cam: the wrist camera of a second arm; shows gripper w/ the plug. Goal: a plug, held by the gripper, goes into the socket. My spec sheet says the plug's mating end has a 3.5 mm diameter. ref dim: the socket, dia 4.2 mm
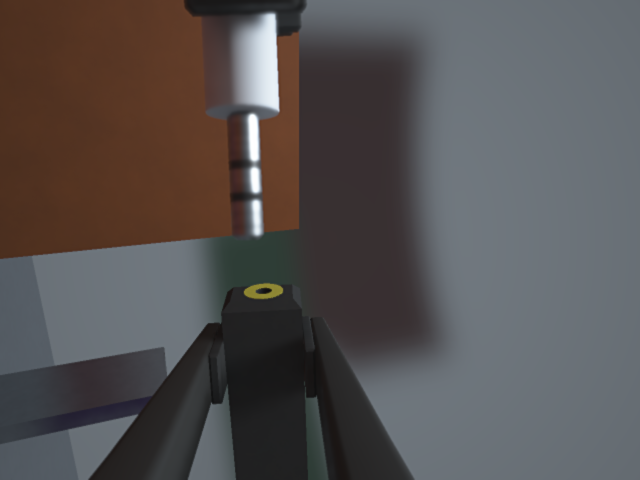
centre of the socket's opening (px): [263, 291]
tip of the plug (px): [248, 239]
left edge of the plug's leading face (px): [237, 239]
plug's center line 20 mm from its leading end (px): [240, 57]
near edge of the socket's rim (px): [263, 294]
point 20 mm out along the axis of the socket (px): [258, 212]
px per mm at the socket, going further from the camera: 1.5
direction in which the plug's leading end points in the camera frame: [0.04, 1.00, 0.05]
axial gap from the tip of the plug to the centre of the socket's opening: 29.7 mm
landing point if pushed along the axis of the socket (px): [263, 458]
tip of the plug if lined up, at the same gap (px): [256, 171]

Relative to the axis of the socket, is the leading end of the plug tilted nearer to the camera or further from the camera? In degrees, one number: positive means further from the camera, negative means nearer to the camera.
-13

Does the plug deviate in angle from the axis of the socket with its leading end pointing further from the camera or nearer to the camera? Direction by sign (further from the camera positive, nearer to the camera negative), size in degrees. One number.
-13

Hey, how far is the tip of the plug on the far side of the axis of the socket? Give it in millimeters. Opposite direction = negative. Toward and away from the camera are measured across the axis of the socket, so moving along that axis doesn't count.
-57.2

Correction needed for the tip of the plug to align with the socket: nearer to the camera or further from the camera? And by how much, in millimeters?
further, 57.2 mm

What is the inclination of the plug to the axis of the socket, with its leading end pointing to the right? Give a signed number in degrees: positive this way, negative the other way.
-1
